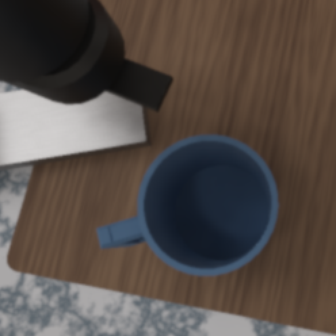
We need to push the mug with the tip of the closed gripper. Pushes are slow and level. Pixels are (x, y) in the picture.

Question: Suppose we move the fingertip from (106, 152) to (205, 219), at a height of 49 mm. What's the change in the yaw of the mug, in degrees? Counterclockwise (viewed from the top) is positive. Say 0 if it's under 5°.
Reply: 8
